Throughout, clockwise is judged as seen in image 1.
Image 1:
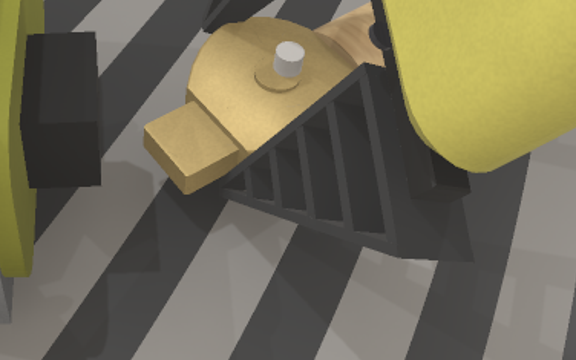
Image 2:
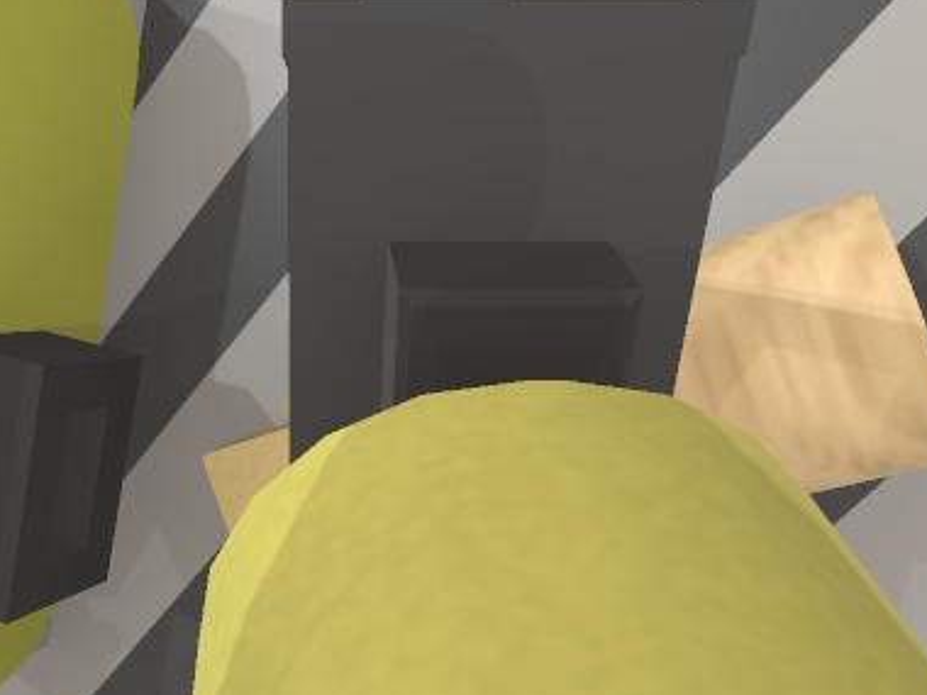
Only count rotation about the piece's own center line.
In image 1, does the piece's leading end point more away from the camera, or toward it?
Toward
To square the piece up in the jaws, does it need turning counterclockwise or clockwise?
Clockwise
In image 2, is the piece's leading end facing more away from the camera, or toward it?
Away
